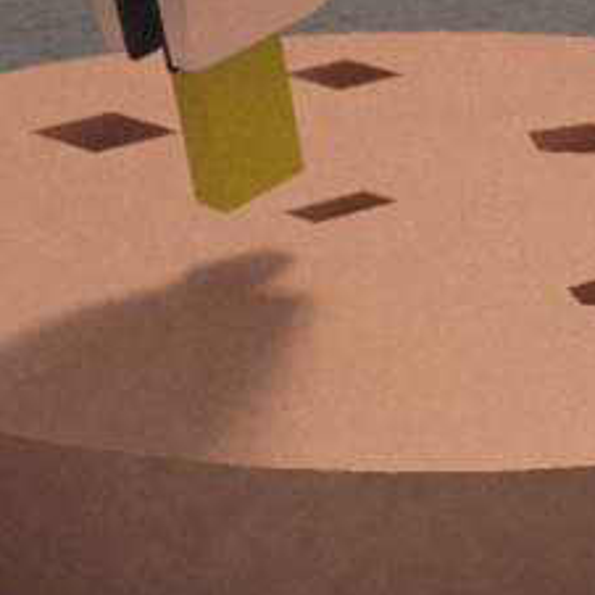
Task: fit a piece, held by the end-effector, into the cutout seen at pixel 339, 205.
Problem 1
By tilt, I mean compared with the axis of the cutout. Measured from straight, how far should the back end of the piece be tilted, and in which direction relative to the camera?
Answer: 10°, away from the camera
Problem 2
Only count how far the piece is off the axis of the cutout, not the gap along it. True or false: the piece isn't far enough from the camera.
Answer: True
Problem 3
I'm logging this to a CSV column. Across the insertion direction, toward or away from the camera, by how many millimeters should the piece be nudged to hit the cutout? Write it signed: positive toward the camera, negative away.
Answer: -14.2
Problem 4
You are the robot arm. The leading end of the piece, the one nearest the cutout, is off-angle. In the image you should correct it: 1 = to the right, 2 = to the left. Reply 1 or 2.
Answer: 2
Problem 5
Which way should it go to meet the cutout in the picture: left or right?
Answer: Right
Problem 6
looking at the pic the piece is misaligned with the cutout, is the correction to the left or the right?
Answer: to the right
